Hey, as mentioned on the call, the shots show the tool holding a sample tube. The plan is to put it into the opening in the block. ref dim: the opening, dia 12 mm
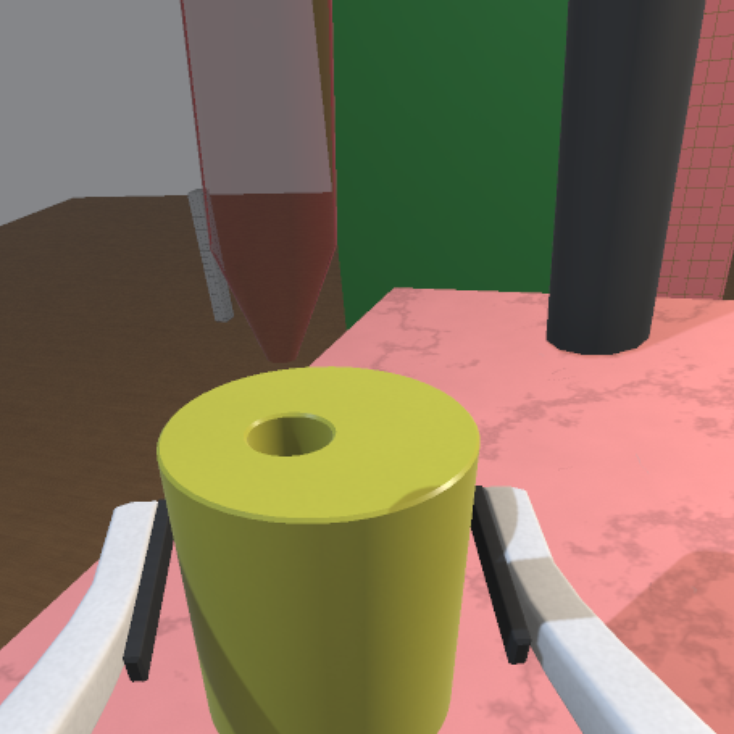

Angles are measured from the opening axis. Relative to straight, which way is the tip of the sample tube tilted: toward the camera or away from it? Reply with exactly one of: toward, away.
toward
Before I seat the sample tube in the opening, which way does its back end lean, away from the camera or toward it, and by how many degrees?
Away from the camera, by 3 degrees.
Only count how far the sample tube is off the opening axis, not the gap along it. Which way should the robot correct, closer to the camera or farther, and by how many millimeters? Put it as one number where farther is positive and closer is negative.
+21.7 mm
